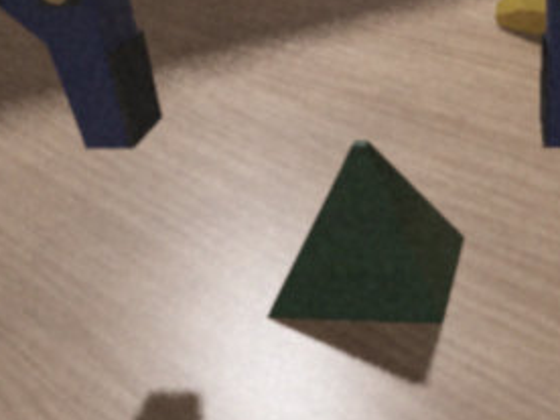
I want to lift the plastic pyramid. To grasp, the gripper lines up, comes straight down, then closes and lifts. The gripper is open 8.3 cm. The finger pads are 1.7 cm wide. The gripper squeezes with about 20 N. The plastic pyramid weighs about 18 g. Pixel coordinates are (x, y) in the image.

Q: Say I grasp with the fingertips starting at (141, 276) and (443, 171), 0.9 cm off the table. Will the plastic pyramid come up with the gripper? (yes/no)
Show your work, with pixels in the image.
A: Way in: clear.
The fingers overlap it by 1.2 cm from their tips.
They meet a corner or a slope.
That's too steep for friction to hold.
Answer: no
